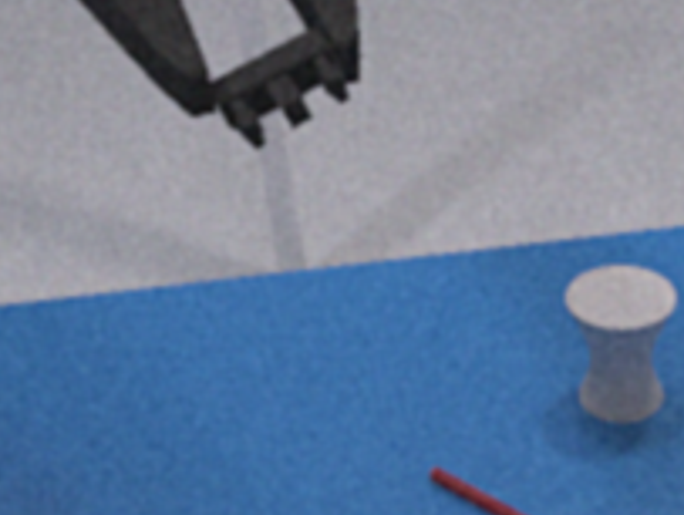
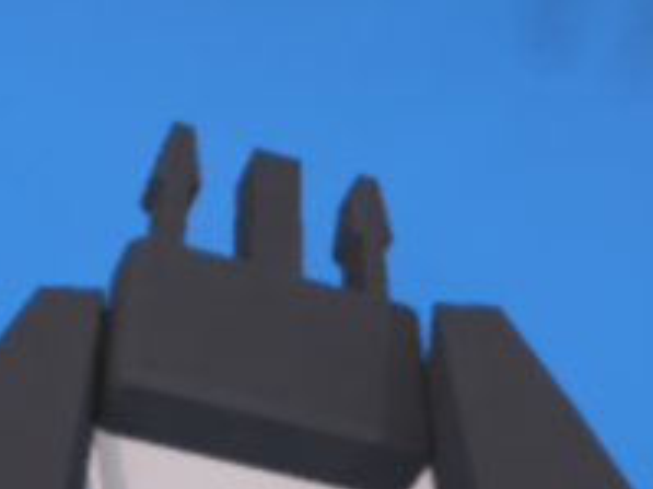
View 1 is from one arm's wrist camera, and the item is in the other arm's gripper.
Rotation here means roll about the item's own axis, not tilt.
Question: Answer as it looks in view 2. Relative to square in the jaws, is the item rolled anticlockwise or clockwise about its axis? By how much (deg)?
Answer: 17 degrees clockwise
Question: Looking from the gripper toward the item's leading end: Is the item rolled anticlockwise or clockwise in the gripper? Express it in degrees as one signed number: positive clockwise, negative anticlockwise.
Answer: +17
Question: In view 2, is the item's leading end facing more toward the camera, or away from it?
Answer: away
